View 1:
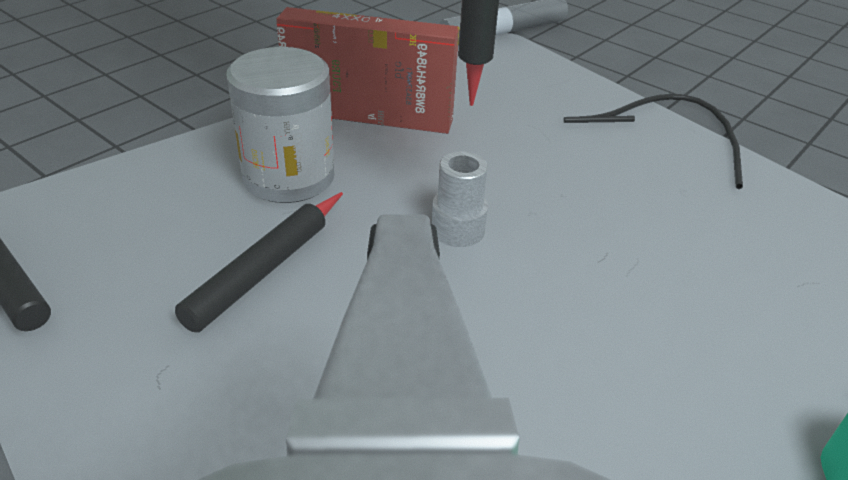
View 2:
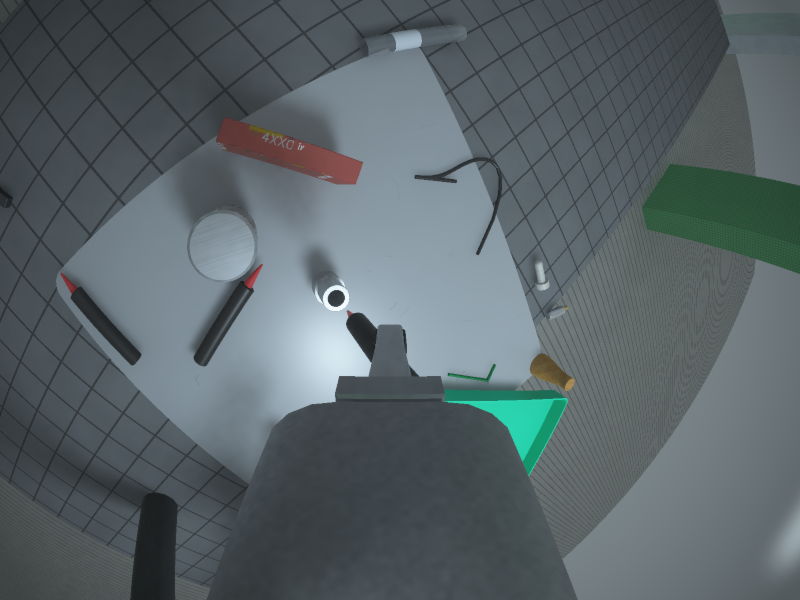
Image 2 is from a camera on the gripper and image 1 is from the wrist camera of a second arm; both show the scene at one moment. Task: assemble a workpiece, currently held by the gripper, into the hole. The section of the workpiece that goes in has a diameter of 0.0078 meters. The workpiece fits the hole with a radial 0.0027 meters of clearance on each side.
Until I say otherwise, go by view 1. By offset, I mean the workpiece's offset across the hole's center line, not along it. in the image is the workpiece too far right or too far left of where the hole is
too far right
